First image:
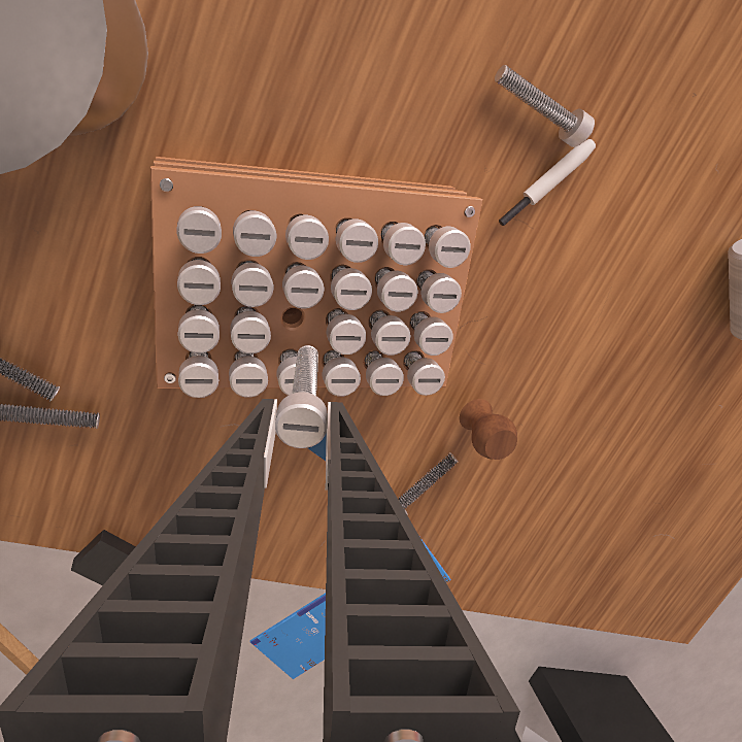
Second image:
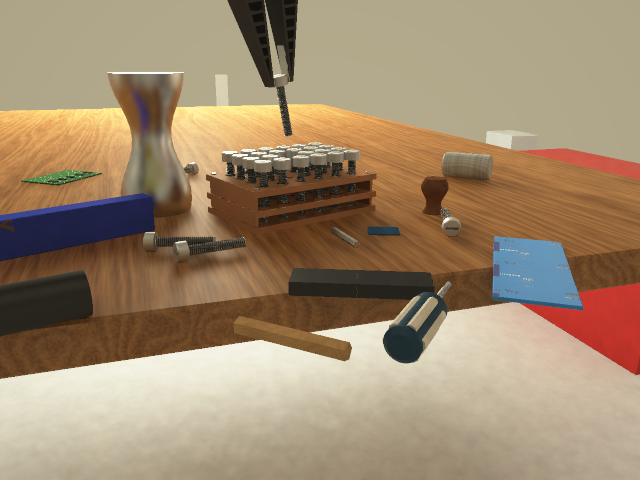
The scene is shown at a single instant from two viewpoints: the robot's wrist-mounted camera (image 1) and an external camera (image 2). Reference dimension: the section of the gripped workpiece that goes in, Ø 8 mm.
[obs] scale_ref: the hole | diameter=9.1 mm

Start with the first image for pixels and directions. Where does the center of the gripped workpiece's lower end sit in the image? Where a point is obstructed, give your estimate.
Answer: [307, 354]

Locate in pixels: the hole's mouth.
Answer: [293, 318]

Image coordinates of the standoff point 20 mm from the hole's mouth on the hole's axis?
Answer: [300, 336]

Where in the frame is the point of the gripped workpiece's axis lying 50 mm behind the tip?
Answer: [301, 423]

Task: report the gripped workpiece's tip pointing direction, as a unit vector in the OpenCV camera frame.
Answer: [-0.06, -0.43, 0.90]

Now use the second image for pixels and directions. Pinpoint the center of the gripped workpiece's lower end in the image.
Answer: [288, 135]

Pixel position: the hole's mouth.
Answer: [289, 177]

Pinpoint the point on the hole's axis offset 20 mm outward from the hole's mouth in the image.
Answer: [288, 155]

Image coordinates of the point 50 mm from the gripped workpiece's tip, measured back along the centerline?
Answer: [278, 78]

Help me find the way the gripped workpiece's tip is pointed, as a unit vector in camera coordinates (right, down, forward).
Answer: [0.15, 0.89, 0.43]

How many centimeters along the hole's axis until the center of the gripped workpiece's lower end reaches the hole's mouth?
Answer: 3.80 cm

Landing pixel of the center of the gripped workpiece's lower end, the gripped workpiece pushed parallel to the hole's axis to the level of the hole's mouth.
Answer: [289, 177]

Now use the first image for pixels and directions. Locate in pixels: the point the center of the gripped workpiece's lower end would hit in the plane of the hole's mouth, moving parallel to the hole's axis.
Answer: [293, 318]

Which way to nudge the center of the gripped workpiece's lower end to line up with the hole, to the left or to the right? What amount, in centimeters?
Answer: 0.00 cm

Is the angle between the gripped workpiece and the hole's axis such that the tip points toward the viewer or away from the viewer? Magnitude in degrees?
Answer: away, 4°

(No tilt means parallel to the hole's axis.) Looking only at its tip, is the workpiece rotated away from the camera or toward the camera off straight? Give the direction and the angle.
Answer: Away from the camera, 4°

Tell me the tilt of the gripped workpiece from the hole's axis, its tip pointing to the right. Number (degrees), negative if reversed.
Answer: +11

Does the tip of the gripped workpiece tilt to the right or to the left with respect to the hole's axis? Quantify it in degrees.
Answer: right, 11°

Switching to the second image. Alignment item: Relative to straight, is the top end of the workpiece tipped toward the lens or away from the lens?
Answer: The top end is tipped 7° toward the lens.

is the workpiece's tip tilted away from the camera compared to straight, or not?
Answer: yes
